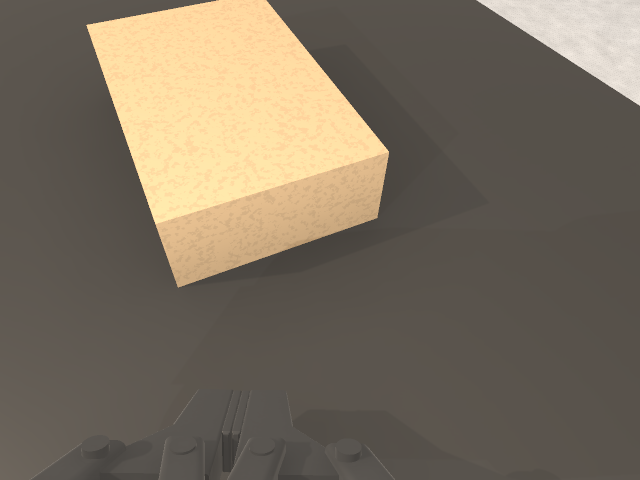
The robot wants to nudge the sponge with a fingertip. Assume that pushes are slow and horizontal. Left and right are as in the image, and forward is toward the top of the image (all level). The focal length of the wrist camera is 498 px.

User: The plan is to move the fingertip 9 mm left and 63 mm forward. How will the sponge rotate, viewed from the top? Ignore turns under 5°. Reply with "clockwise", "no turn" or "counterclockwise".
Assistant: no turn
